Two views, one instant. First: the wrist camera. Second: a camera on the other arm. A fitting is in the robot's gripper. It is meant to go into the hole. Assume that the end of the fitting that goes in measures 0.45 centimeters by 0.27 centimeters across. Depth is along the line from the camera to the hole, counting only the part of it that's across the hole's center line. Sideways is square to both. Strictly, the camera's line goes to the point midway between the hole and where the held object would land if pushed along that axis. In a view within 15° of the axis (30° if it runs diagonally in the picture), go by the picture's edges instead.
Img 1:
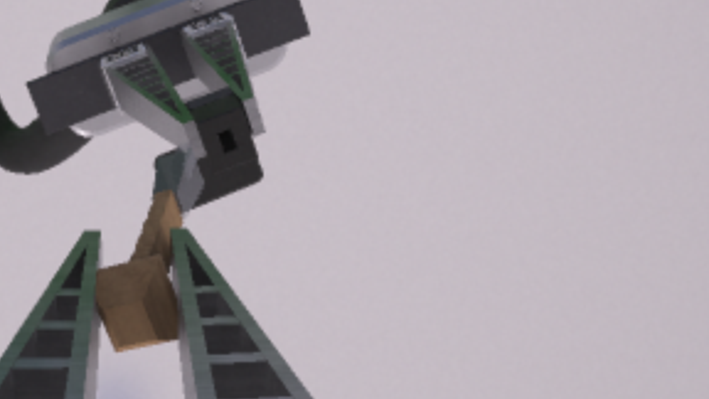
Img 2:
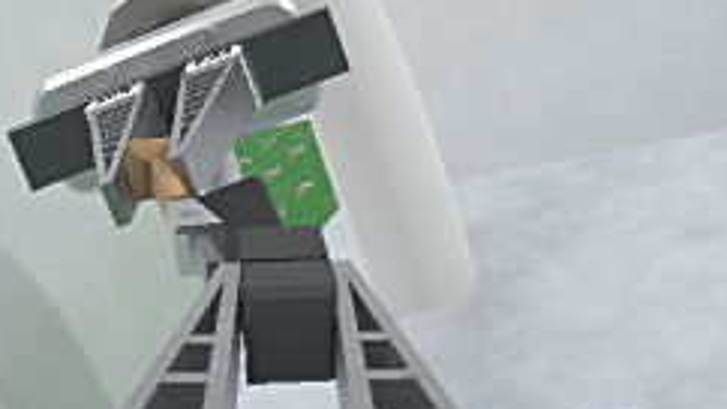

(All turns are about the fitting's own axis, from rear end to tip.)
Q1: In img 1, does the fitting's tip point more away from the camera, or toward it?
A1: Away

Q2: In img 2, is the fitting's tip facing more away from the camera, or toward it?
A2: Toward

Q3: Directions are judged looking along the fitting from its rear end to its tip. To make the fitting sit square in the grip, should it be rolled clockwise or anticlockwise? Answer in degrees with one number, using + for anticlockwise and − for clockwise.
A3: -19
